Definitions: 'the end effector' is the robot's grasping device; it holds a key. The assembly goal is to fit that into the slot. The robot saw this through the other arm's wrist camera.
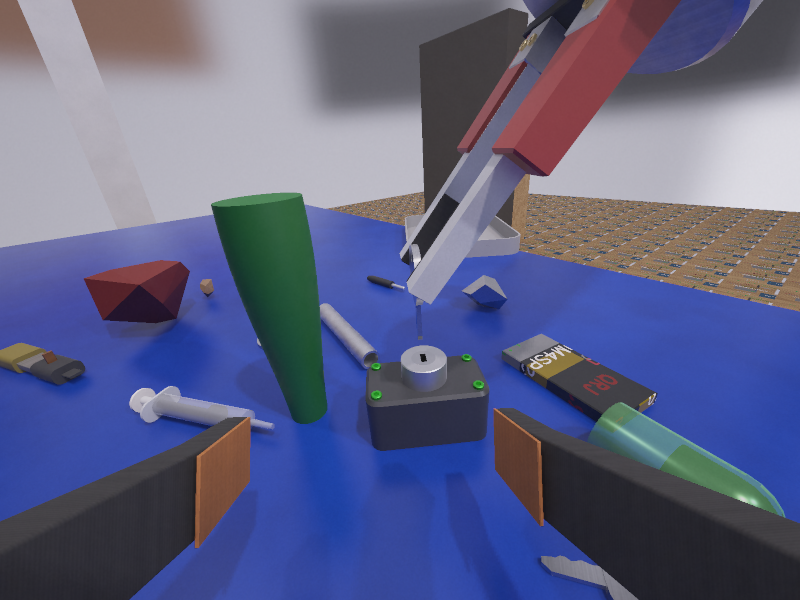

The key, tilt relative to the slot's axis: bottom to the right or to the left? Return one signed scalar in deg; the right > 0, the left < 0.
1
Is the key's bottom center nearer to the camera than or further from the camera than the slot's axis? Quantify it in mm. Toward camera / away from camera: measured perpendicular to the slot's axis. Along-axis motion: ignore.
further, 4 mm
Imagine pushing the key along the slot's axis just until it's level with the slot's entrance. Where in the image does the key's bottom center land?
(420, 353)
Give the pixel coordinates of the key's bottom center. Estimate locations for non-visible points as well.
(419, 338)
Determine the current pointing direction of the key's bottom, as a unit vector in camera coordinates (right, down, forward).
[0.08, 0.93, 0.36]
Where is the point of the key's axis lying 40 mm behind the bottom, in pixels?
(414, 259)
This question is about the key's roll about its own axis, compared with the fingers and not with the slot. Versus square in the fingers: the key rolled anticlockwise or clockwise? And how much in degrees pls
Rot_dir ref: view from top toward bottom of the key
Can't tell exactly from this view: somewhere between 17° clockwise and 16° anticlockwise. I'd look again from closer, or from another side.
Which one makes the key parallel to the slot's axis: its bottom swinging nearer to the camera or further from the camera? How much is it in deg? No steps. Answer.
further, 4°
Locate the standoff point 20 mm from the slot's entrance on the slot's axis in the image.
(421, 322)
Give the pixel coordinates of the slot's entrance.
(423, 357)
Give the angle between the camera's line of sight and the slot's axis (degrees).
54°
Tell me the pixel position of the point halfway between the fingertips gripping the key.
(412, 275)
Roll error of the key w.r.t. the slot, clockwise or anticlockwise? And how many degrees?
Unclear from this view: somewhere between 15° clockwise and 18° anticlockwise. A closer look or another angle would help.
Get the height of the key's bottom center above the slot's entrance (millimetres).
9 mm
